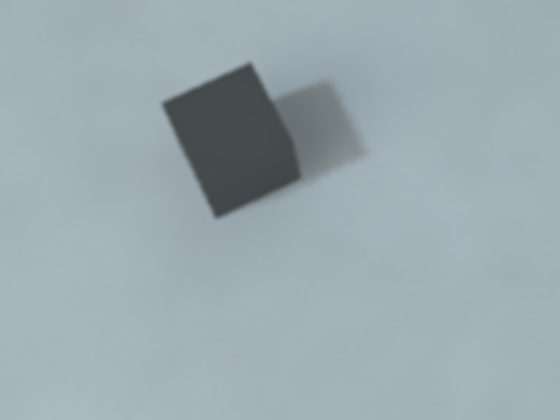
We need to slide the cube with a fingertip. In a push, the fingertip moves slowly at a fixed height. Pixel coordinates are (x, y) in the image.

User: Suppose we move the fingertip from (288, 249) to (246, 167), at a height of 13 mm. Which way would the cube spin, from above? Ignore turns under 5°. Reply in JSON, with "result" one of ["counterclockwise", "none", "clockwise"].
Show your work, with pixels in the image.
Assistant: In the image, it goes mostly up.
The center of mass is at (233, 141).
The push's line passes through the center of mass.
Pushing up, through the center of mass, slides it with almost no turn.
Answer: {"result": "none"}
